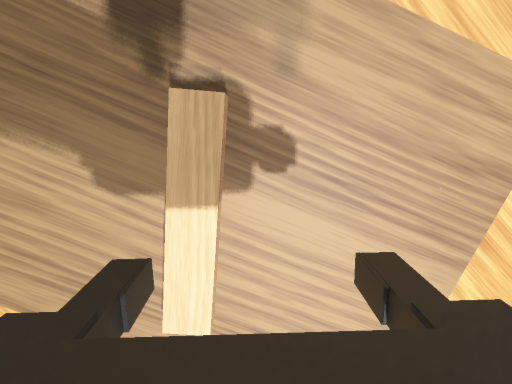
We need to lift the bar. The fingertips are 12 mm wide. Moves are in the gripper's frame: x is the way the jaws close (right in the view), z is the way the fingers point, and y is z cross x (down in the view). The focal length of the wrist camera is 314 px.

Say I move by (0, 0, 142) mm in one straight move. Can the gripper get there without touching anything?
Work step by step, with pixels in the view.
Path of the gripper's tip: (254, 270) to (252, 189)
Height above the table: 130 mm to -12 mm
After 102 mm, a finger hits the bar at (197, 195).
Answer: No

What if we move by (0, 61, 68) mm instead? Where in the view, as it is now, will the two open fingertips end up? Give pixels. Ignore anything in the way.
(196, 315) and (313, 312)

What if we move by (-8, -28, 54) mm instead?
(166, 172) and (306, 169)

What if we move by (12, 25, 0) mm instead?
(192, 336) and (384, 330)

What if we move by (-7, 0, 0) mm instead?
(133, 273) and (335, 268)

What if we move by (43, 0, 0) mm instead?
(277, 269) and (477, 264)

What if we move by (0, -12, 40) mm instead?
(177, 210) and (327, 206)

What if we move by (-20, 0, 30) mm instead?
(129, 243) and (288, 238)
